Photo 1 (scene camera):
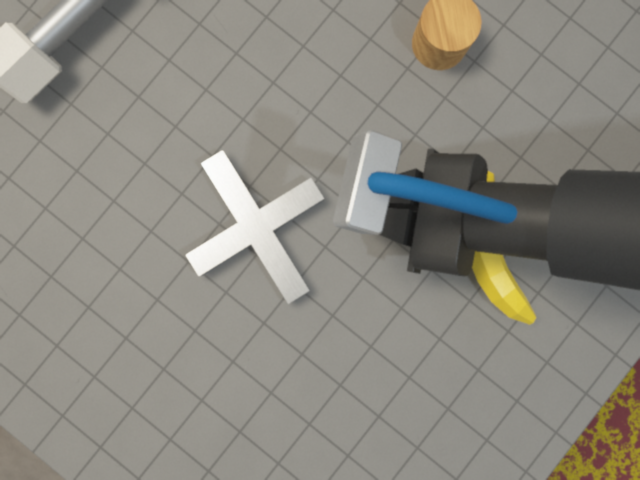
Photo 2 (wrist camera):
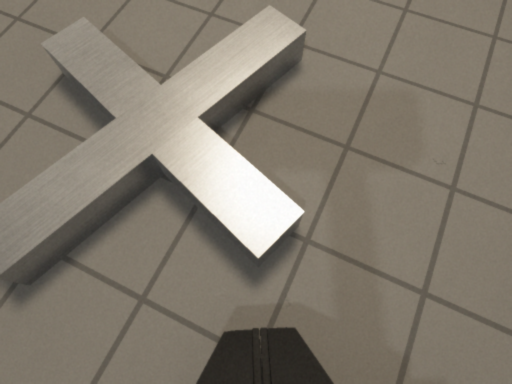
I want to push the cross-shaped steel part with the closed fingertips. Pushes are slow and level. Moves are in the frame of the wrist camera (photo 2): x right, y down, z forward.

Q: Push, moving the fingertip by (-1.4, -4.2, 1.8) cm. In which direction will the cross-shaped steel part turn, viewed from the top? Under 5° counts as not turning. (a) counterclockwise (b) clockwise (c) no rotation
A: a

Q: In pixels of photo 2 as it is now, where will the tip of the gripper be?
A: (220, 197)

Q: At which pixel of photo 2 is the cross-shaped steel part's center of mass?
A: (162, 130)

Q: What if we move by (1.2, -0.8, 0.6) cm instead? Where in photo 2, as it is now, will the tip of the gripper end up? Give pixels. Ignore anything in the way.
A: (296, 302)

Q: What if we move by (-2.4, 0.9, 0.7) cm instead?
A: (184, 353)
